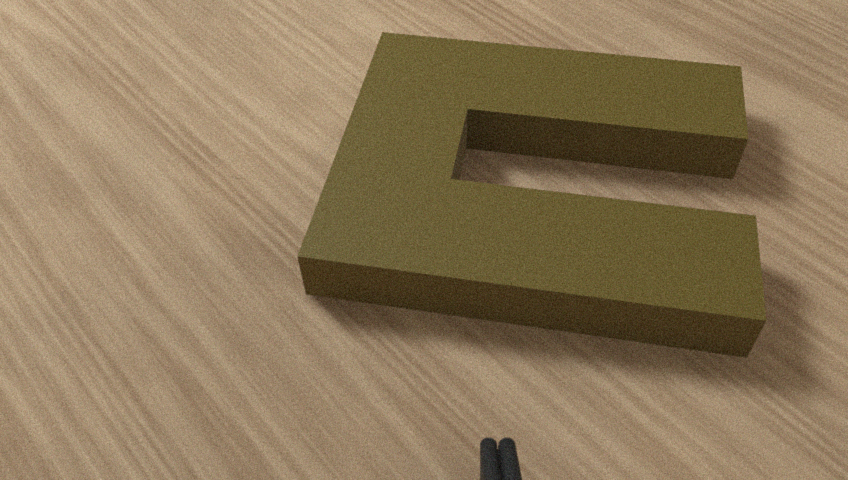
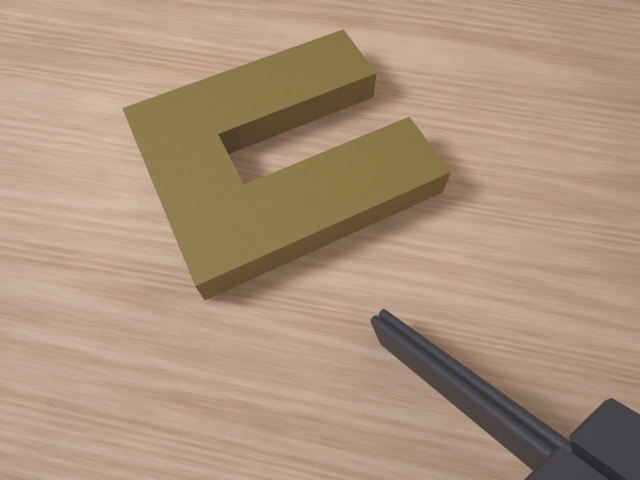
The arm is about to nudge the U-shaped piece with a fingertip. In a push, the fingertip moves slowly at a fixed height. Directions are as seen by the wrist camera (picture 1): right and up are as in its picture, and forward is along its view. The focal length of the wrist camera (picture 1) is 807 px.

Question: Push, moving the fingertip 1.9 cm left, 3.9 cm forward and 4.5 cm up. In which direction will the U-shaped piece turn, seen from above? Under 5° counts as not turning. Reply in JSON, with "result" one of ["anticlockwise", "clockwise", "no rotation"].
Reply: {"result": "clockwise"}

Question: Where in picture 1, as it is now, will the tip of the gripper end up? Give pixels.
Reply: [405, 232]

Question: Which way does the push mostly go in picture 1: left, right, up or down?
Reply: up

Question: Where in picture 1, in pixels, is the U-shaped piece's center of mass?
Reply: [523, 170]

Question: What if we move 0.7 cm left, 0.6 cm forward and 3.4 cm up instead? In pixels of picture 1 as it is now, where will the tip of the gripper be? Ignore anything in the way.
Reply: [459, 290]

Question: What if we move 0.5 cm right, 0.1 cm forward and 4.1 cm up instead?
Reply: [524, 255]

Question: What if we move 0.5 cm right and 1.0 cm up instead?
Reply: [524, 414]

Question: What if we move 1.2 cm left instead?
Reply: [432, 468]
